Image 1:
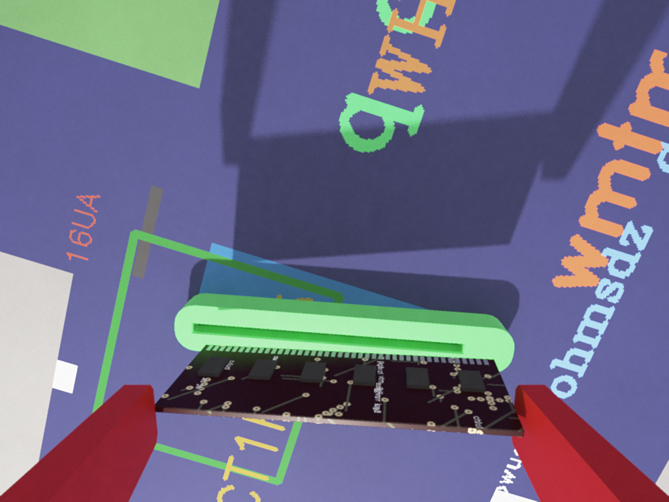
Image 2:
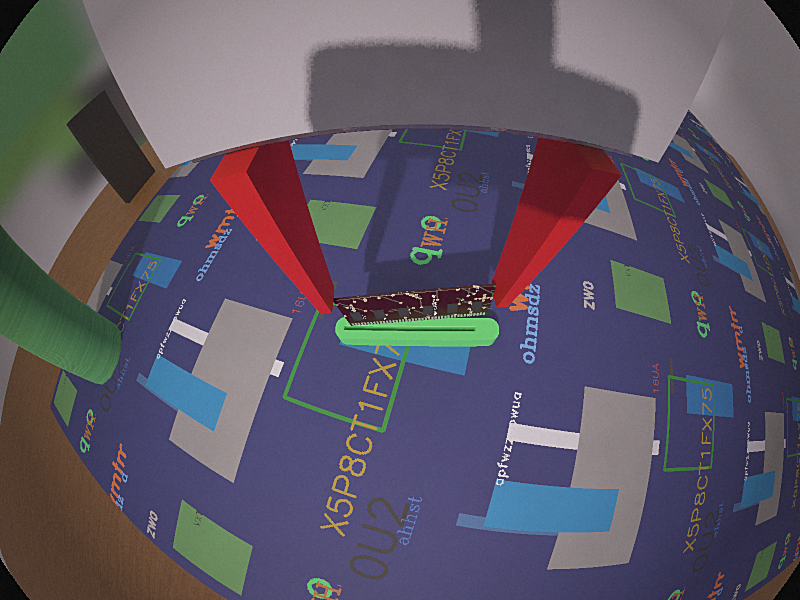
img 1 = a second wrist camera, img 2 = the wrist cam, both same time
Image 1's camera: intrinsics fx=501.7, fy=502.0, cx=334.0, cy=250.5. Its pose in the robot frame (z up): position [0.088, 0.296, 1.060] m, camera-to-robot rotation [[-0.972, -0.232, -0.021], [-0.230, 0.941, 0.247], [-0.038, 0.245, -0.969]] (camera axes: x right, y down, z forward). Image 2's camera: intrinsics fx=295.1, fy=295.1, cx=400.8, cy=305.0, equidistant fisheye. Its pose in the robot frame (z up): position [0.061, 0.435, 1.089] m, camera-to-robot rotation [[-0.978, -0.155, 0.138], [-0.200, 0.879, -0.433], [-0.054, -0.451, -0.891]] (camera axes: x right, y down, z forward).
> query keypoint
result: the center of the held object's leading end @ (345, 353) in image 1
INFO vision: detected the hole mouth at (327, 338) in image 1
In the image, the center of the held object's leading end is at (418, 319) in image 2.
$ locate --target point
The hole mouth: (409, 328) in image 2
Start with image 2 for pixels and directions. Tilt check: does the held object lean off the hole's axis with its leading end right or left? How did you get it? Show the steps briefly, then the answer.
Leading end at (418, 319)
30 mm back along its center line: (414, 296)
If it were straight, that would be at (418, 296)
The difference has a component of 4.4 px left
At about 1.89 px/mm, that's 4.4 / 1.89 = 2.3 mm
Its rear end leans asin(2.3 / 30) = 4° that way, so its leading end points right
Answer: right
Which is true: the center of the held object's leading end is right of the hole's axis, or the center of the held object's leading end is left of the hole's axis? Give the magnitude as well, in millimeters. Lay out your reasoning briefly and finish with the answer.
Leading end at (418, 319), hole at (409, 328)
Gap along the axis ≈ 12.4 mm
Pushed straight in, it lands at (418, 327)
Its miss has a component of 9.2 px right
Scale that way ≈ 1.52 px/mm
Offset = 9.2 / 1.52 = 6.1 mm
Answer: 6.1 mm right
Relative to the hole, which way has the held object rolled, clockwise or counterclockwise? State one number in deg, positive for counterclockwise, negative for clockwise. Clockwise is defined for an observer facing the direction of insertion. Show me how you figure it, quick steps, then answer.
Across its leading end, its midline runs from (354, 324) to (484, 313)
Matched to the hole, that would run from (354, 320) to (484, 317)
So it's rolled about 4° counterclockwise
Answer: +4
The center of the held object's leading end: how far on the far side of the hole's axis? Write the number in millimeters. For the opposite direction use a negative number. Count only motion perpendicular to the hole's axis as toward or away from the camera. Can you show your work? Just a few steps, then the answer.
Image 2: leading end at (418, 319), hole at (409, 328)
Image 1: leading end at (345, 353), hole at (327, 338)
Let g be the gap along the axis, d the offset away from image 2's camera, and s the offset to the right in image 2
s ≈ 6.1 mm
In image 2 it looks 5.1 mm out along the axis: 0.38 g + 0.92 d - 0.04 s = 5.1
In image 1 it looks 3.9 mm out along the axis: 0.41 g - 0.91 d - 0.1 s = 3.9
Solving: g = 12.5 mm, d = 0.7 mm
Answer: +0.7
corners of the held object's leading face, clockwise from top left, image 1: (212, 344), (486, 358), (486, 363), (212, 349)
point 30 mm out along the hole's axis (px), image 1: (321, 384)
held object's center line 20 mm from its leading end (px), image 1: (338, 387)
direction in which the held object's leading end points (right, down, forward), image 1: [0.12, -0.24, 0.96]
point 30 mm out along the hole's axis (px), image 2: (407, 308)
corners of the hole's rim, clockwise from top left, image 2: (345, 325), (474, 326), (474, 330), (345, 329)
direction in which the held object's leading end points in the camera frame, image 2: [0.13, 0.44, 0.89]
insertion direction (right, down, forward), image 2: [0.05, 0.45, 0.89]
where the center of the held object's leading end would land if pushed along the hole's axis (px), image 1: (346, 336)
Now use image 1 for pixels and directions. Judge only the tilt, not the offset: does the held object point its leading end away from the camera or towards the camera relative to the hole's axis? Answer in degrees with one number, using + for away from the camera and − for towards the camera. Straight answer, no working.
0
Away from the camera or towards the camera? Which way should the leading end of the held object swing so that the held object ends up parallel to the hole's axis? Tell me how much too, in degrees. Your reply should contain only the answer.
0°
